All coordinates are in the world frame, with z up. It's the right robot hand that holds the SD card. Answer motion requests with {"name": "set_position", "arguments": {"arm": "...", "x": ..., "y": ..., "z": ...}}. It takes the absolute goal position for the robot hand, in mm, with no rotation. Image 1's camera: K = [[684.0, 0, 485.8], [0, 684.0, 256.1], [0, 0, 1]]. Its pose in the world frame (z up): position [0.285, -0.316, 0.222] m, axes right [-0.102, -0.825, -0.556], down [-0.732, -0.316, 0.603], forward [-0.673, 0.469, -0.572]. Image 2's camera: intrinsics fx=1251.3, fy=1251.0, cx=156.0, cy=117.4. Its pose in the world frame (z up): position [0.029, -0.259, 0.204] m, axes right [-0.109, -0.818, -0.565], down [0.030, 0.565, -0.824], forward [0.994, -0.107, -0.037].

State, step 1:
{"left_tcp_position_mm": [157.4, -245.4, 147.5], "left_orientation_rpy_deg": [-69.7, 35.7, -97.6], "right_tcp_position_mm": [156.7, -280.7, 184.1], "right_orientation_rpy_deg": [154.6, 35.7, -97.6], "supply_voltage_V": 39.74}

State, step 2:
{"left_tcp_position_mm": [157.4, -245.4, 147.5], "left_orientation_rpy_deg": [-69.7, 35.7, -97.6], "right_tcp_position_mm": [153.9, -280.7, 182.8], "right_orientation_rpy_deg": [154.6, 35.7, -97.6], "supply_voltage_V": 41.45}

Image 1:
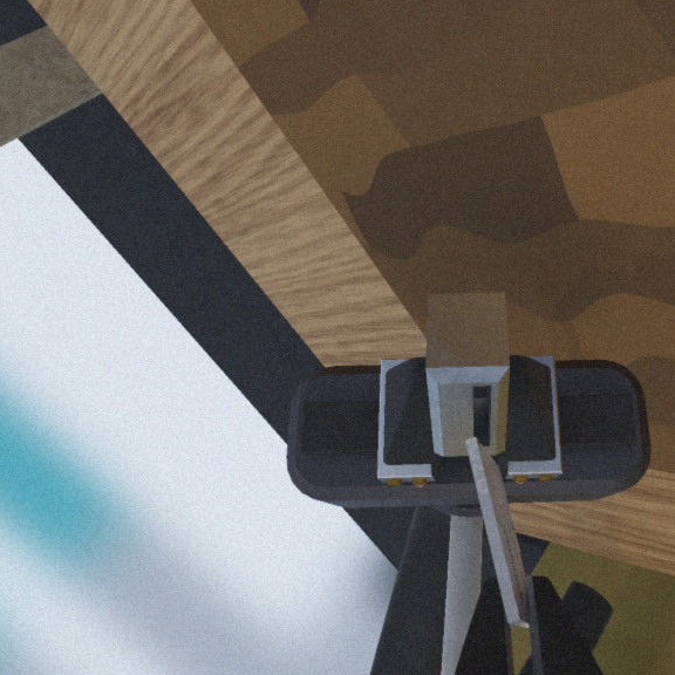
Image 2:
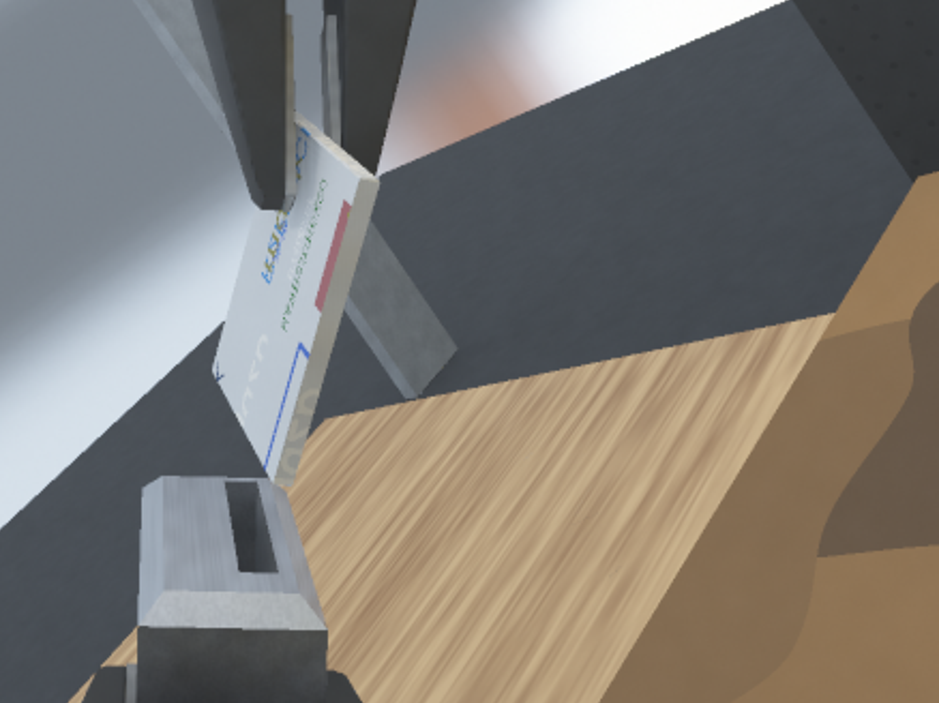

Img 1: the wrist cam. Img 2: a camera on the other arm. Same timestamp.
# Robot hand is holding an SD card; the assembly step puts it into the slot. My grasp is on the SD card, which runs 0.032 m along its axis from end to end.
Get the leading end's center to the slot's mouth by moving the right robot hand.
{"name": "set_position", "arguments": {"arm": "right", "x": 152.0, "y": -274.9, "z": 175.0}}
